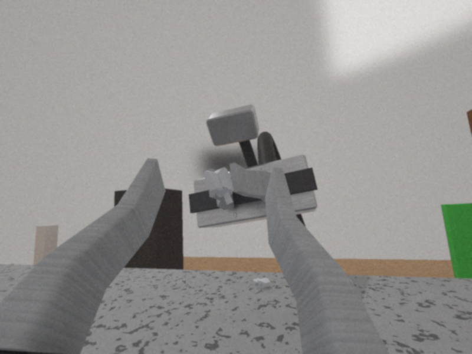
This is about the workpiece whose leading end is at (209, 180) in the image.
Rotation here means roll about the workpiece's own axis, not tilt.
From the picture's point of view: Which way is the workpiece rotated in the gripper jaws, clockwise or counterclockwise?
counterclockwise
